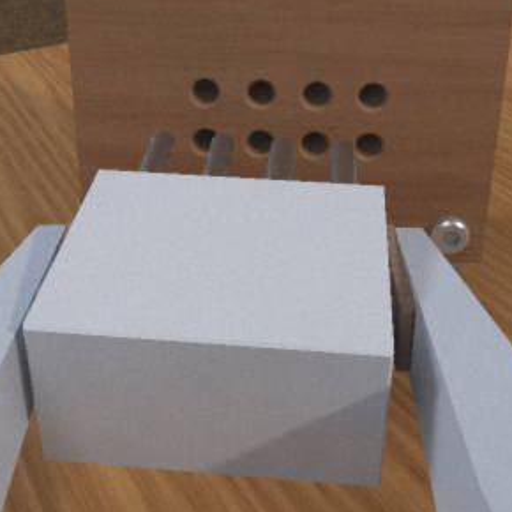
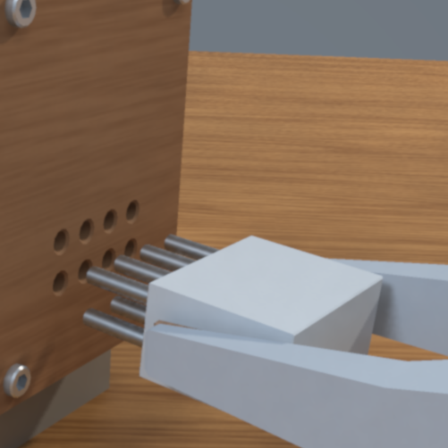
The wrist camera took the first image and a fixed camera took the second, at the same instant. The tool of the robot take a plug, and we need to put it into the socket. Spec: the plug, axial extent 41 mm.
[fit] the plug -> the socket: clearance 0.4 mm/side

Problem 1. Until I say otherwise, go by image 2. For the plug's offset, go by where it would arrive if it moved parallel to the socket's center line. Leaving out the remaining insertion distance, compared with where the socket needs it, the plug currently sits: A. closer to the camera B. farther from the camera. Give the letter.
A
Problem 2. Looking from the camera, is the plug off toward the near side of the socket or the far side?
Near side
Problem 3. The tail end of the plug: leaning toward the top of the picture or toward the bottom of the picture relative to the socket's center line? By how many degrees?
4 deg down
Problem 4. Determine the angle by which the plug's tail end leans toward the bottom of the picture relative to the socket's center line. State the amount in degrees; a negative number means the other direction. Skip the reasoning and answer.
4
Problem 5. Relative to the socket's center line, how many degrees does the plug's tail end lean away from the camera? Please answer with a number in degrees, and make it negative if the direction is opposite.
-2
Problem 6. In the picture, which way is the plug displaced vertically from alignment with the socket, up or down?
Down
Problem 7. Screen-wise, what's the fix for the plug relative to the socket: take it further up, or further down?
Take it further up on the screen.
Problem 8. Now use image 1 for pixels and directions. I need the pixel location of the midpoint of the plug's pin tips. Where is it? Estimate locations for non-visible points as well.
(252, 170)
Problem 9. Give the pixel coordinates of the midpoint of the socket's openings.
(287, 120)
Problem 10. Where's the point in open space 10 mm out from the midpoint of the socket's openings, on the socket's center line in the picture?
(287, 153)
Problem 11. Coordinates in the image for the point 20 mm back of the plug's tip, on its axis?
(234, 265)
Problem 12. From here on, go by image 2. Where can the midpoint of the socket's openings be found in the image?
(98, 246)
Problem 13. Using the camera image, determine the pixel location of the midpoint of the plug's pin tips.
(130, 277)
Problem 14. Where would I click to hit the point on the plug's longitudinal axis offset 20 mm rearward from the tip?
(223, 311)
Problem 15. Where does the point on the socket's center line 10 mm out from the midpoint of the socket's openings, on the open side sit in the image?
(142, 257)
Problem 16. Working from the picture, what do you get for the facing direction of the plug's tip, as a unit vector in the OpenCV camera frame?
[-0.79, -0.29, 0.53]
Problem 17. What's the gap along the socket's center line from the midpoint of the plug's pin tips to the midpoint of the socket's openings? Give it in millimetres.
10.3 mm
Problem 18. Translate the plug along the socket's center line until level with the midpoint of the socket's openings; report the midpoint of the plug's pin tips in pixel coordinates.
(83, 265)
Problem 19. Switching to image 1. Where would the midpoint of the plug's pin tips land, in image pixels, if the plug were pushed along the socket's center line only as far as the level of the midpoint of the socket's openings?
(255, 135)
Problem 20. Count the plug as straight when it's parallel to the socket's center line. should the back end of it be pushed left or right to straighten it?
right
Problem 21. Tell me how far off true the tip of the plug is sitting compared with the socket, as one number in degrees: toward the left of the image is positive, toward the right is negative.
-3°
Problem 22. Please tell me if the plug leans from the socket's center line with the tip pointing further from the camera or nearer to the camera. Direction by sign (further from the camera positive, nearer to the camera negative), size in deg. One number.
-3
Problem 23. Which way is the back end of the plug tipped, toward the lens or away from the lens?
Away from the lens
